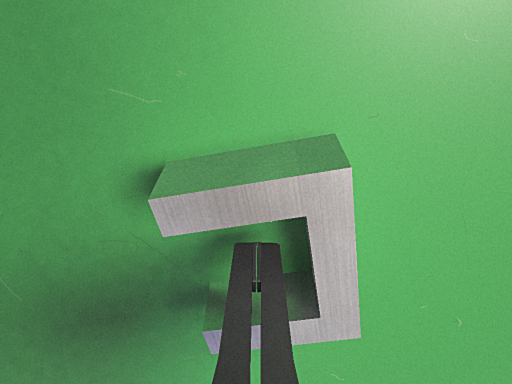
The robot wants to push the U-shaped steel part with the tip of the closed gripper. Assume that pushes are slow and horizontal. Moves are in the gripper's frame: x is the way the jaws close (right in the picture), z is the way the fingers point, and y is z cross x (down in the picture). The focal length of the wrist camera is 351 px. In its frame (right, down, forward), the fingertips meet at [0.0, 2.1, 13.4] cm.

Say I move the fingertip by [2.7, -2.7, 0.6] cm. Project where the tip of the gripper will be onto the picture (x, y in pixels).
[338, 184]

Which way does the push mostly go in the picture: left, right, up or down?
right

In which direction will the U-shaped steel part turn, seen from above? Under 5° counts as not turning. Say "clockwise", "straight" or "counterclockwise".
clockwise
